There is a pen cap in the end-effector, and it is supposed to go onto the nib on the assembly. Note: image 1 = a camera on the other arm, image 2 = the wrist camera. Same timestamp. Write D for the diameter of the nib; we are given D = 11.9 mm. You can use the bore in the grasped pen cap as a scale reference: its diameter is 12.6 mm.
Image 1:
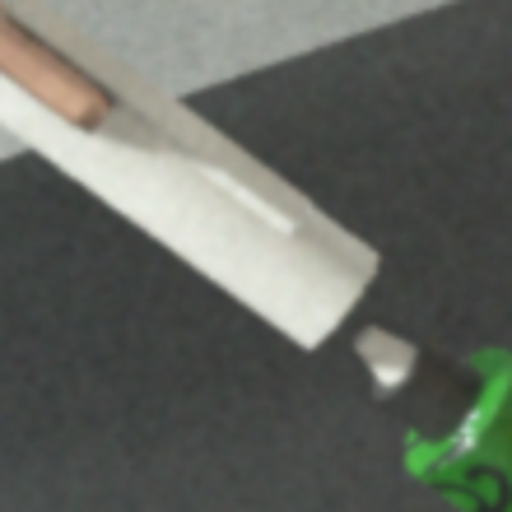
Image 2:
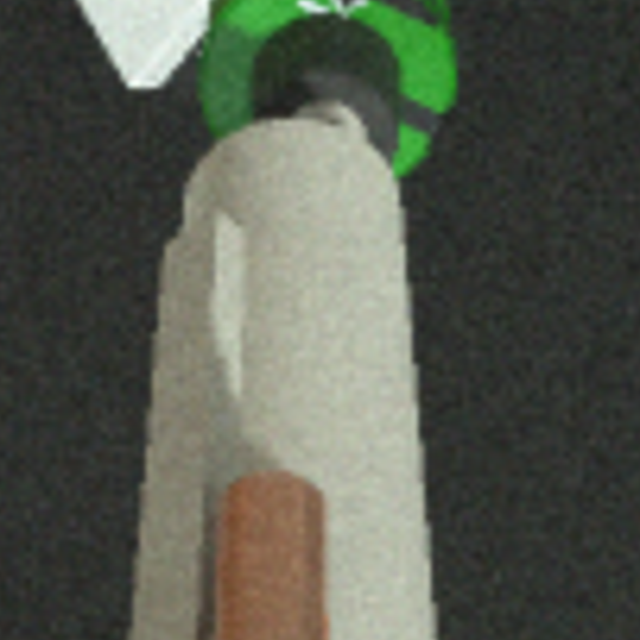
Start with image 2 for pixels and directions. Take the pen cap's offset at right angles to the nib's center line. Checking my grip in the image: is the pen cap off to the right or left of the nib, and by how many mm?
Left, 2.1 mm
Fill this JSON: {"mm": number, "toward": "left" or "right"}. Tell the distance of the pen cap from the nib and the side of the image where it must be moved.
{"mm": 2.1, "toward": "right"}
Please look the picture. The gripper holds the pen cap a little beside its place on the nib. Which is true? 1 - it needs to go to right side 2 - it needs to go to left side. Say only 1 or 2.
1
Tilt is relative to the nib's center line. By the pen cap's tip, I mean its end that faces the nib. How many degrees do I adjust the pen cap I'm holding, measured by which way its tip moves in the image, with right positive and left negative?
2°
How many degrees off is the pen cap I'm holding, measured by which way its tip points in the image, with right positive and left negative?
-2°
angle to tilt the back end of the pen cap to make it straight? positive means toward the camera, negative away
+9°
